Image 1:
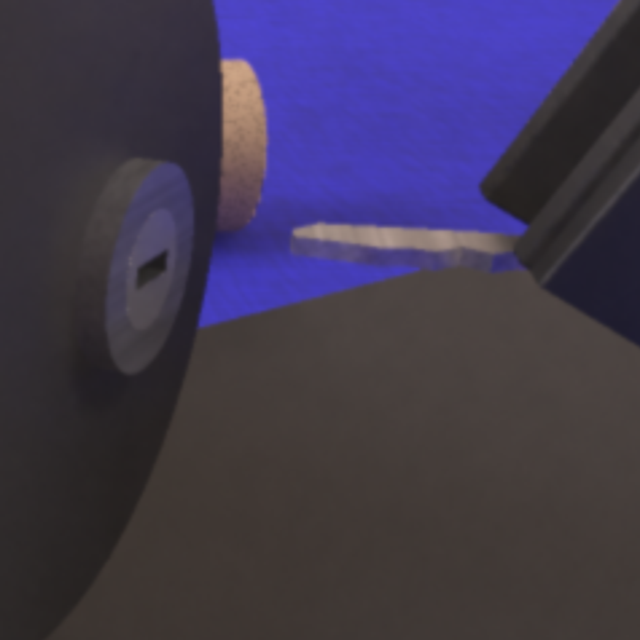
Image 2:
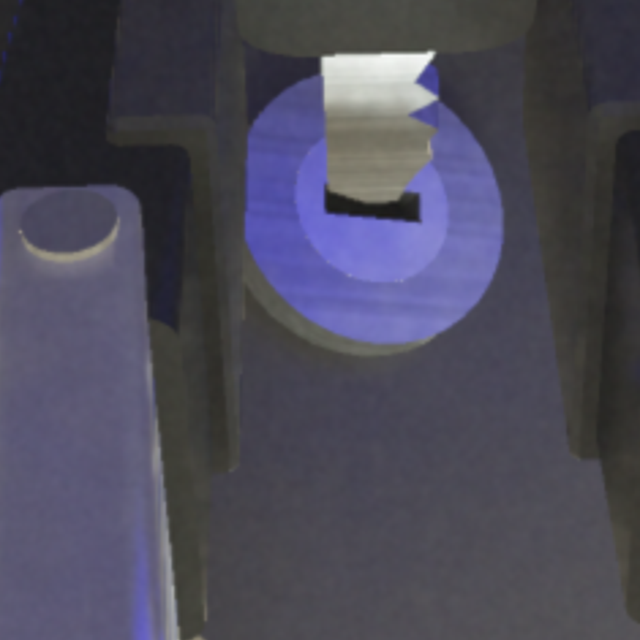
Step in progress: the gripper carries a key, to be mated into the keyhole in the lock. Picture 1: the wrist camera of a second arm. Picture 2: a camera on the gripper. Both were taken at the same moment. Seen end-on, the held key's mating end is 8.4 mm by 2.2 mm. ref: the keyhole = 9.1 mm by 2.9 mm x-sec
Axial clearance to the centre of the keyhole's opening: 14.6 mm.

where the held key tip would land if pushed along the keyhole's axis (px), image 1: [172, 222]
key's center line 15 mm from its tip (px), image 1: [429, 249]
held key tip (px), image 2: [380, 188]
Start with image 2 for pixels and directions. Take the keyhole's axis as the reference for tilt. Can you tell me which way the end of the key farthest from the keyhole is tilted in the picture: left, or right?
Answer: Left
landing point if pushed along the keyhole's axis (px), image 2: [315, 245]
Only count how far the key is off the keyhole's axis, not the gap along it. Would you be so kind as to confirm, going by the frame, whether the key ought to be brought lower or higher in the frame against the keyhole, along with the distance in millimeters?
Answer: Higher, 5 mm
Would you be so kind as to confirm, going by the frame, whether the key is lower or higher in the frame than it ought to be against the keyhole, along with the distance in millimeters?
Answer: Lower, 5 mm
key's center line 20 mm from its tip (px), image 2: [383, 91]
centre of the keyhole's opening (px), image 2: [372, 203]
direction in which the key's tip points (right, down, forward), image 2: [-0.02, 0.45, 0.89]
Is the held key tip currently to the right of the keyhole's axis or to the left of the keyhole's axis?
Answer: left
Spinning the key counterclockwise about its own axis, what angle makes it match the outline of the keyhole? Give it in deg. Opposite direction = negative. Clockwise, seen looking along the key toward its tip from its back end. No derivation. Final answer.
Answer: 0
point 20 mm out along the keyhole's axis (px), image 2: [467, 121]
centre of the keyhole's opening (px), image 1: [151, 269]
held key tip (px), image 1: [292, 242]
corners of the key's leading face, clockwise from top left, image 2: [364, 175], [396, 174], [397, 201], [365, 202]
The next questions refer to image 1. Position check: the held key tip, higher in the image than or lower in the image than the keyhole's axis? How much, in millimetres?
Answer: 6 mm higher
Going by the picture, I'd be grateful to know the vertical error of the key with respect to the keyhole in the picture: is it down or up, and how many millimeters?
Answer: Up, 6 mm
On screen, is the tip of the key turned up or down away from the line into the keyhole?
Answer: down
